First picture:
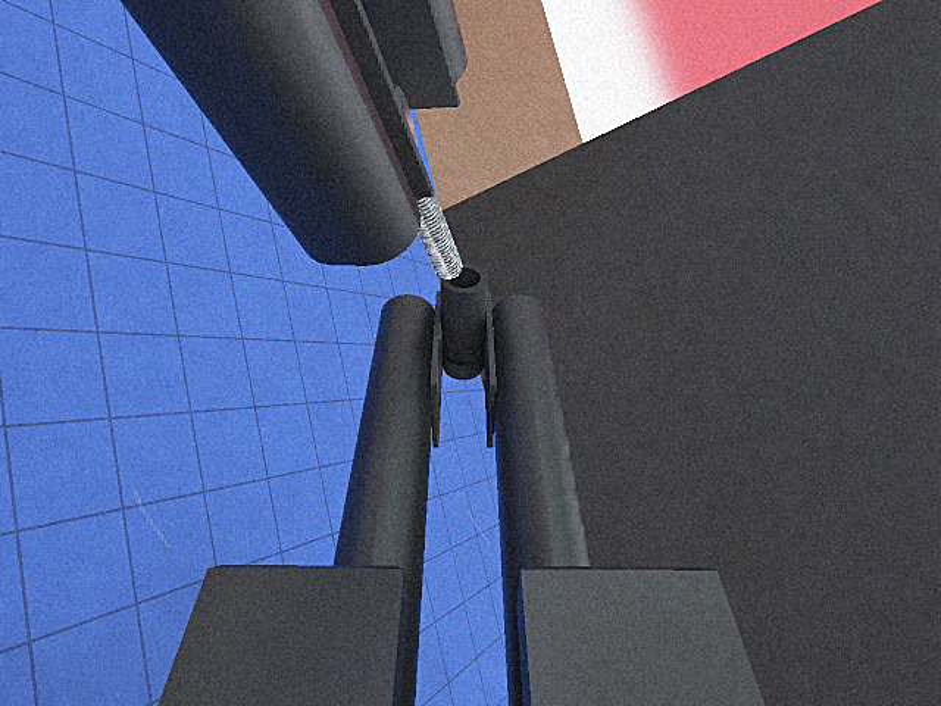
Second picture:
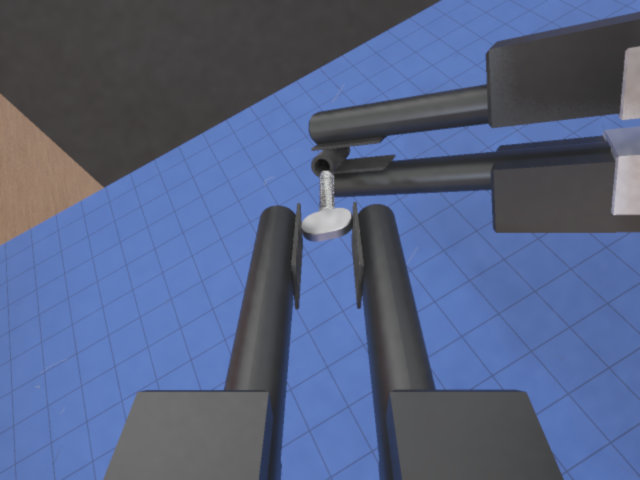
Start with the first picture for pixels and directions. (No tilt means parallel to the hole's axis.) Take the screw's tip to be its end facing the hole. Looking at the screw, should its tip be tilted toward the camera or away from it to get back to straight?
toward
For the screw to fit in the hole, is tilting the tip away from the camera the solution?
No
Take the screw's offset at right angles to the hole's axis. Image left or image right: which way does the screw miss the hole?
Image left
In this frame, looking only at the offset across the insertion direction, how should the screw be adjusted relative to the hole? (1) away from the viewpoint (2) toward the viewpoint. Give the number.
1
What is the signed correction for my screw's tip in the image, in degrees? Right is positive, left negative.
-14°
